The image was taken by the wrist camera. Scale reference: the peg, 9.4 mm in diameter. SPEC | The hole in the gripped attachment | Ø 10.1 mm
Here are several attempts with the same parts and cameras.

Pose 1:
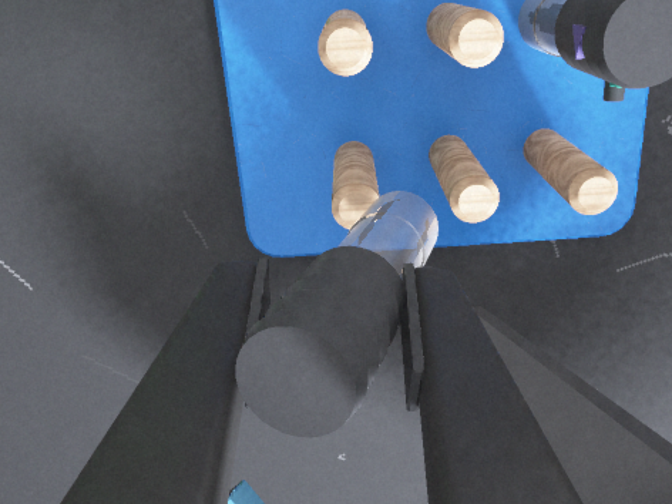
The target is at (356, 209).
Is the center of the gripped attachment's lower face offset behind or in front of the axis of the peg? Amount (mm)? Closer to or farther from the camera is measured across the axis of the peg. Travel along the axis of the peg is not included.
Behind, 2.4 mm
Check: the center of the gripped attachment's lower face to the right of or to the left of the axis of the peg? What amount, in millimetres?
Right, 7.8 mm
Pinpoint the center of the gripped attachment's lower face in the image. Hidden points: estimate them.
(401, 226)
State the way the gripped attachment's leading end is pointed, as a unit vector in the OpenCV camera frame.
[0.26, -0.40, 0.88]

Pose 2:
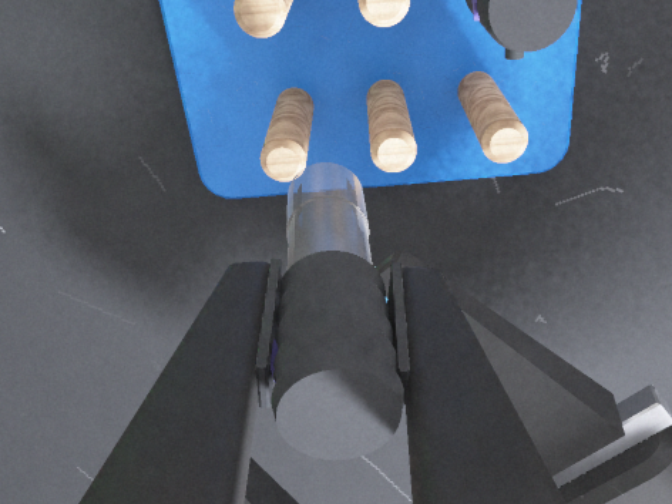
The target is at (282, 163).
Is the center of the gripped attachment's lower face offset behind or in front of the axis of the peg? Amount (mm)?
In front, 2.6 mm
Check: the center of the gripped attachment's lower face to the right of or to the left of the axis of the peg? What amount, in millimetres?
Right, 8.9 mm
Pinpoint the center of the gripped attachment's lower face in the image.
(325, 196)
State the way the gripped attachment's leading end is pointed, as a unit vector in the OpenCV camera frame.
[-0.08, -0.56, 0.82]

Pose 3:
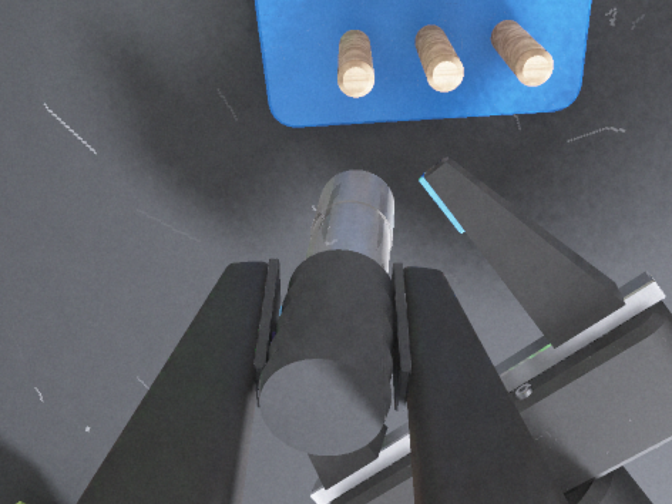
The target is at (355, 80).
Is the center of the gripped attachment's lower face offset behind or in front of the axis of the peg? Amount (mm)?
Behind, 5.7 mm
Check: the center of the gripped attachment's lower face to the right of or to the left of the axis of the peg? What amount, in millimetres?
Left, 0.5 mm
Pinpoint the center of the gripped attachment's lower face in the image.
(357, 204)
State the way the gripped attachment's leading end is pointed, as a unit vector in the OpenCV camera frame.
[0.06, -0.52, 0.85]

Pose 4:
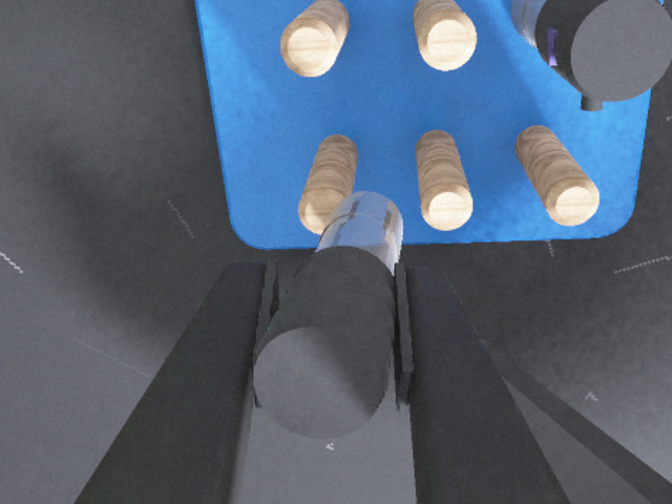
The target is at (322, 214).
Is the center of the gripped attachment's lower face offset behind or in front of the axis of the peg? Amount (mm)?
Behind, 0.6 mm
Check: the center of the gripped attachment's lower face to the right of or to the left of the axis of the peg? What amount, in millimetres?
Right, 8.2 mm
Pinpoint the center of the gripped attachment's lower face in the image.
(366, 226)
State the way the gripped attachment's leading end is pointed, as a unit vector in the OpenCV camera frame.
[0.10, -0.40, 0.91]
